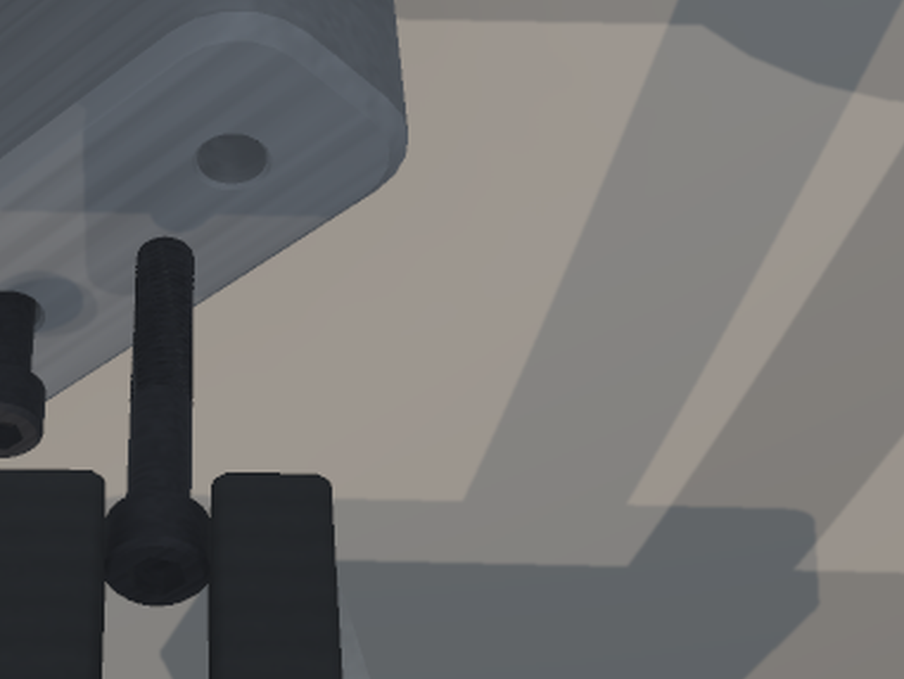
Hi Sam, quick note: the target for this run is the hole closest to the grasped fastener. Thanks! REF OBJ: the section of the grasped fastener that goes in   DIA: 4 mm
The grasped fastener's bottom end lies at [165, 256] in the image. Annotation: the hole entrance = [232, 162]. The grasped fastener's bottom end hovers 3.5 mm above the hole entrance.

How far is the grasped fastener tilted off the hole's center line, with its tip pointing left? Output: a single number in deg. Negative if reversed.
0

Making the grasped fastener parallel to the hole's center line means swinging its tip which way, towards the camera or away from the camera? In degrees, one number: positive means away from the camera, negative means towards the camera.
-6

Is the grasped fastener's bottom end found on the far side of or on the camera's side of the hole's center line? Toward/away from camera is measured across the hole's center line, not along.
far side

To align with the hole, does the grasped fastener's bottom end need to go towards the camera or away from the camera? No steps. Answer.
towards
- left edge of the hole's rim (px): [197, 162]
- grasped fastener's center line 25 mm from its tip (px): [157, 546]
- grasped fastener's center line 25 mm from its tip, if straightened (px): [160, 571]
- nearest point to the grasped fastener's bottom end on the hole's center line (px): [232, 199]
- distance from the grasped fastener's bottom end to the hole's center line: 7.1 mm
